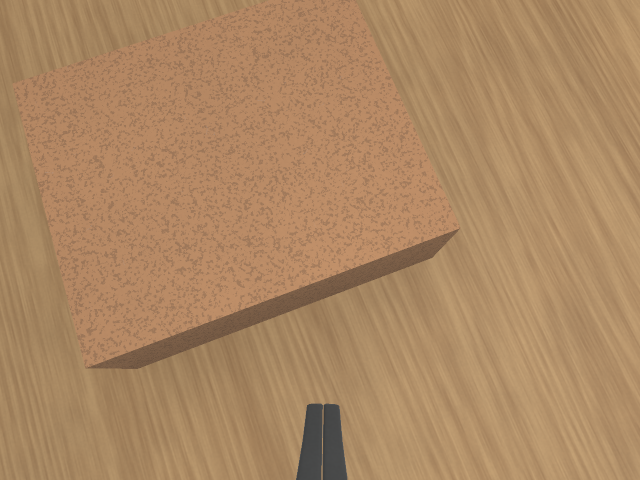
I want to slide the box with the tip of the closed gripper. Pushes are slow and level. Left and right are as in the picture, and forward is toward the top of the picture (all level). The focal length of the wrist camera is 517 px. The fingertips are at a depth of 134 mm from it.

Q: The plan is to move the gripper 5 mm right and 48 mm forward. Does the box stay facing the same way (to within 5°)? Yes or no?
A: No
